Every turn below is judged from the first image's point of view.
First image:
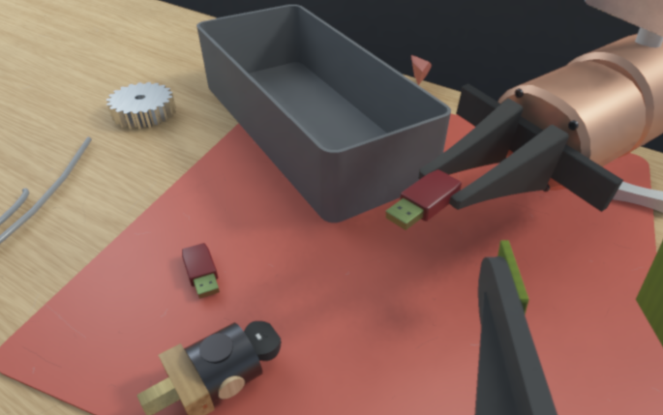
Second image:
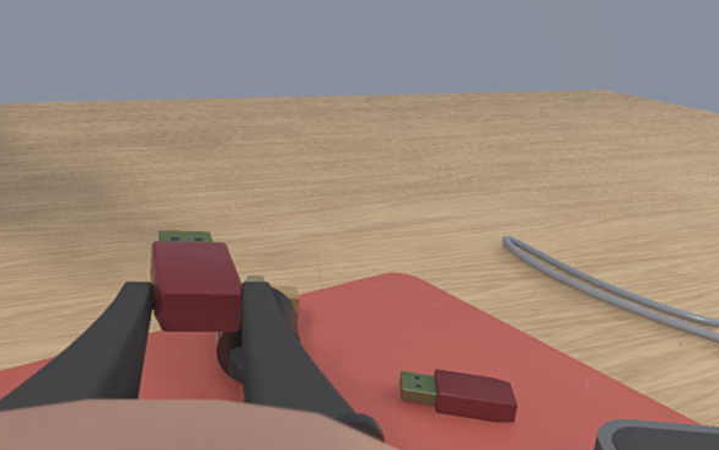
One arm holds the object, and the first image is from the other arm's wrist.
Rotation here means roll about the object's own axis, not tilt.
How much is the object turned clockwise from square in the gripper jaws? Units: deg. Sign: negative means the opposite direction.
-5
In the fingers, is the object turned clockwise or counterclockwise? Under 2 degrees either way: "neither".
counterclockwise
